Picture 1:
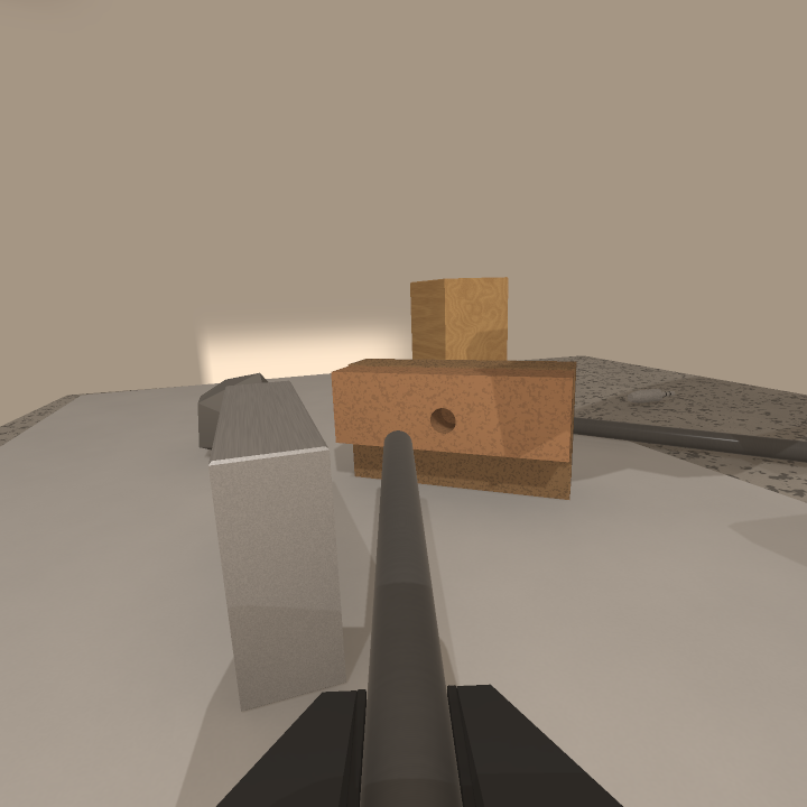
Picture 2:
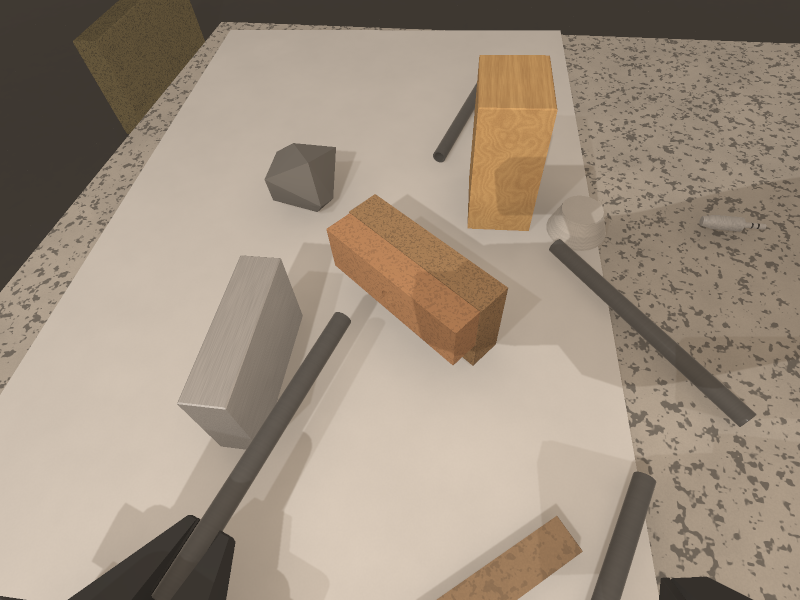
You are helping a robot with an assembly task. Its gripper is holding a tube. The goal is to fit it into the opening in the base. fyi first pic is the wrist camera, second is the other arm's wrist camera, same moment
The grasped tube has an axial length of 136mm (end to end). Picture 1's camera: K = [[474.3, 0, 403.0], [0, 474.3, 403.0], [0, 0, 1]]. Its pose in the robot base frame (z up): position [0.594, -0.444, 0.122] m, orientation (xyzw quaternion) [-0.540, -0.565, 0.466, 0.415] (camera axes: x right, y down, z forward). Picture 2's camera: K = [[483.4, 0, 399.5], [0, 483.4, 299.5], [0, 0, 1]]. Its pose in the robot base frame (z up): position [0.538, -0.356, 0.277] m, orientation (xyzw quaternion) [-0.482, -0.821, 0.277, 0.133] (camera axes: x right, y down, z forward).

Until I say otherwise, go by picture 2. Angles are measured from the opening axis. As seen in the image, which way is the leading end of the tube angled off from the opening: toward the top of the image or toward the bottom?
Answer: top
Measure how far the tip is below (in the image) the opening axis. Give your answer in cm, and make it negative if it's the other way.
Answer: -0.7
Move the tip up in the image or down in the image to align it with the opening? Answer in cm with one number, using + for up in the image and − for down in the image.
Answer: -0.7
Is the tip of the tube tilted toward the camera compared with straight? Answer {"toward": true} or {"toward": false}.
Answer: {"toward": false}
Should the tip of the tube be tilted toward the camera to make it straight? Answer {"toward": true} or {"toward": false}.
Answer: {"toward": true}
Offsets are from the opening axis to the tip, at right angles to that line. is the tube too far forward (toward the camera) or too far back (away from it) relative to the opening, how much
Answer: too far back, 7 mm
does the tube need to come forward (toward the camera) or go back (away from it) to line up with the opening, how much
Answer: forward, 7 mm
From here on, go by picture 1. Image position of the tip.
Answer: (398, 444)
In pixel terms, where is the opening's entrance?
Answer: (442, 420)
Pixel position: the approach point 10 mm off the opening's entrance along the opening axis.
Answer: (435, 427)
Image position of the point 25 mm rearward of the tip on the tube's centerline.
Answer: (398, 469)
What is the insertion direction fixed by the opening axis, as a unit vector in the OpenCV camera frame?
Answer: [0.35, -0.22, 0.91]
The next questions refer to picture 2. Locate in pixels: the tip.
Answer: (342, 318)
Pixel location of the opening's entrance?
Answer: (388, 298)
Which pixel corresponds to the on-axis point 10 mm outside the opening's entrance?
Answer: (374, 310)
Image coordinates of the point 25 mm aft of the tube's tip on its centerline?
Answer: (317, 357)
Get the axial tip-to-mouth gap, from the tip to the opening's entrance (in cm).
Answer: 2.4
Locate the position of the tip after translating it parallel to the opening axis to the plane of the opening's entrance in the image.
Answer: (376, 291)
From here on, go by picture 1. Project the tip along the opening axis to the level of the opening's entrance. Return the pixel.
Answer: (419, 426)
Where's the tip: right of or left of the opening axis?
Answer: left
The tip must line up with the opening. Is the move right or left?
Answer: right
